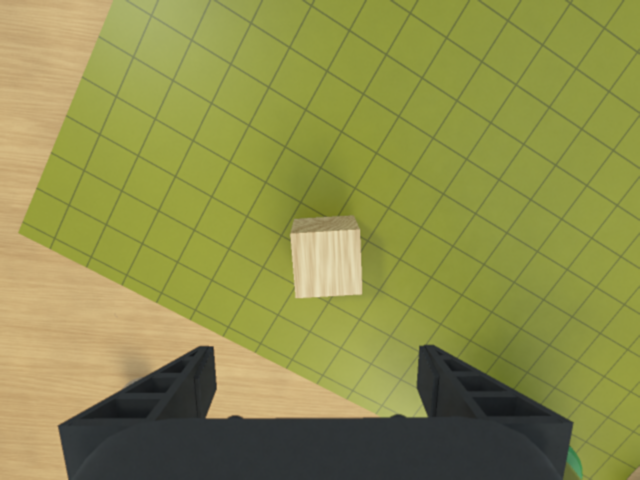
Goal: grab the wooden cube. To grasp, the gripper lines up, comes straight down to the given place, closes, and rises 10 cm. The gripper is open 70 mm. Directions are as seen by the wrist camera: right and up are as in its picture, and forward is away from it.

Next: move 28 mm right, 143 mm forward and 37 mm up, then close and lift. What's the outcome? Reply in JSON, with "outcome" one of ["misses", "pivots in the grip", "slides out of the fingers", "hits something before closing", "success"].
{"outcome": "hits something before closing"}
